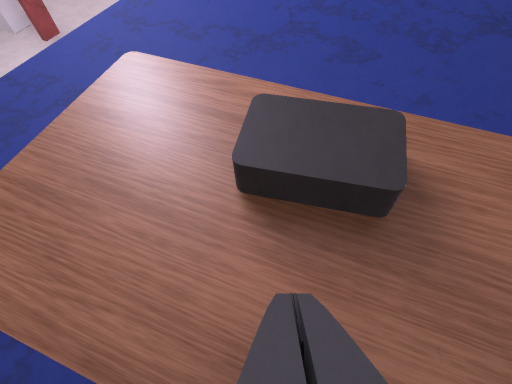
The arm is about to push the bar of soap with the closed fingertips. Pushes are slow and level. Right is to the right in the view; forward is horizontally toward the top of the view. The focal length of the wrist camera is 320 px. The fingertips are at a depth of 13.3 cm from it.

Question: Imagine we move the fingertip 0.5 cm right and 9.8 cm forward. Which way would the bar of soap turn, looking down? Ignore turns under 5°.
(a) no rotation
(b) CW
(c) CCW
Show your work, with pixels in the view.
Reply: The push goes from [292, 303] to [290, 132].
In the view, it goes mostly up.
The center of mass is at [318, 151].
The push's line passes left of the center of mass.
Pushing up, left of the center of mass, turns it clockwise.
Answer: b
